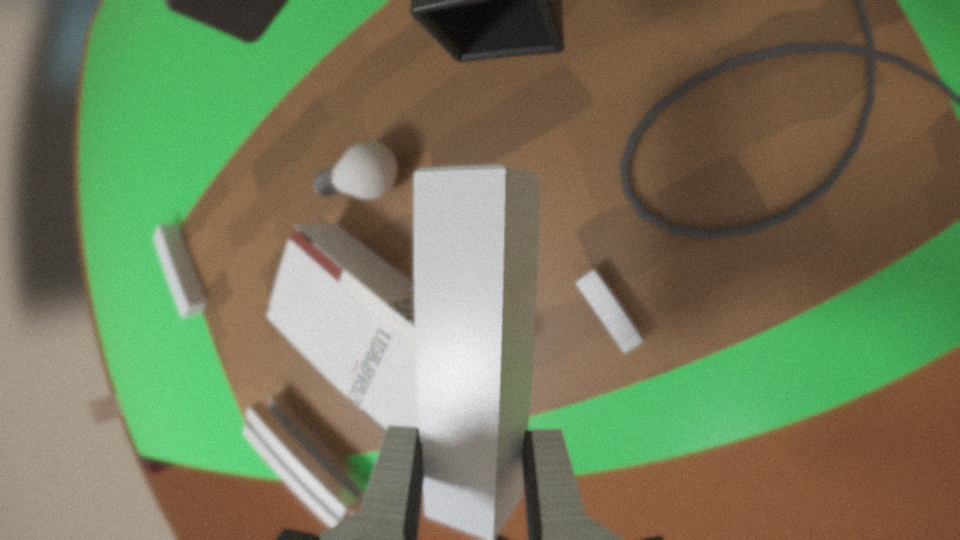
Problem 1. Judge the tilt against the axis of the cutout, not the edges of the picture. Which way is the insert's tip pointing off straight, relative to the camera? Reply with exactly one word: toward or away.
toward
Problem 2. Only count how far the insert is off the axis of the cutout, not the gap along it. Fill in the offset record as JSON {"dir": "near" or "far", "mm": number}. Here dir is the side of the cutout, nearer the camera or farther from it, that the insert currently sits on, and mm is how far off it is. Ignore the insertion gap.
{"dir": "far", "mm": 3}
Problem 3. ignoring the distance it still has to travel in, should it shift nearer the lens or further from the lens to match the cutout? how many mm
nearer the lens, 3 mm
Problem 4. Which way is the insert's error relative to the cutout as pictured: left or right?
Left
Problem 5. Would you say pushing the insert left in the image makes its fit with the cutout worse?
Yes
